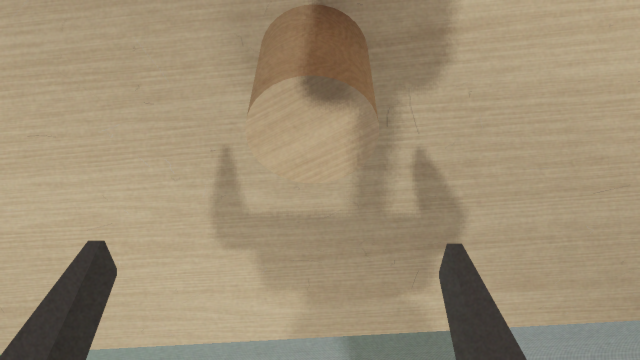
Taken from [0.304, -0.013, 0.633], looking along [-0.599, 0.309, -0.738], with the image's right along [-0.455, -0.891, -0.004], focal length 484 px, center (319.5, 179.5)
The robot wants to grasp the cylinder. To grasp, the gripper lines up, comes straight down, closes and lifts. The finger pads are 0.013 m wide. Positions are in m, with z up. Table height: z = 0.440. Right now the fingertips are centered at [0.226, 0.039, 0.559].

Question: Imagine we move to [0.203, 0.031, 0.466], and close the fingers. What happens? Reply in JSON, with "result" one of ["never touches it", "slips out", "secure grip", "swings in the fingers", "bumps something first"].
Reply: {"result": "secure grip"}
